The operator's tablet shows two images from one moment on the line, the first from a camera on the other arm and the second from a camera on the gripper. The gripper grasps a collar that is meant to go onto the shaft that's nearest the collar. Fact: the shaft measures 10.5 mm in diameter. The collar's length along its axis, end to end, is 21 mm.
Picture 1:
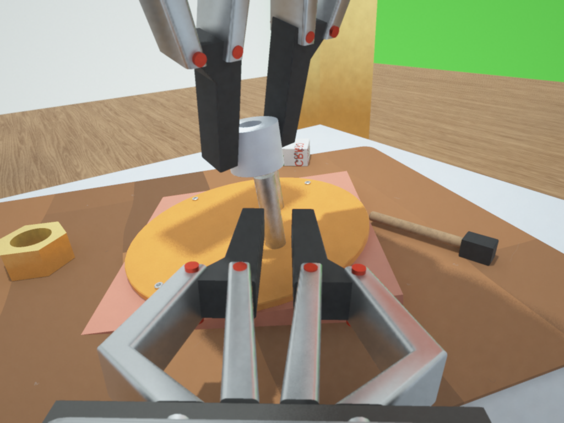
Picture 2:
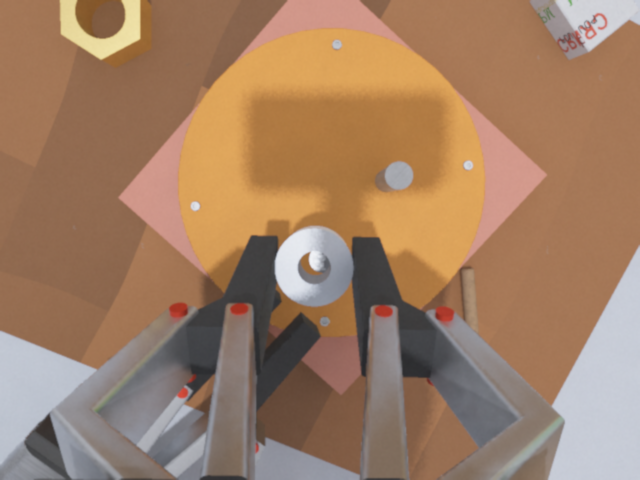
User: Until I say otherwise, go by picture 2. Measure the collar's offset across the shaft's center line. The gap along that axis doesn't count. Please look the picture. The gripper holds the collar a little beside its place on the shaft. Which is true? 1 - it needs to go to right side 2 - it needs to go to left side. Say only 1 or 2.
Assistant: 1
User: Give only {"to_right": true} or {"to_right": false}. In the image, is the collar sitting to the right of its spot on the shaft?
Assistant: {"to_right": false}
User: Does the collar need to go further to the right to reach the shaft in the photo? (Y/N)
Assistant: Y
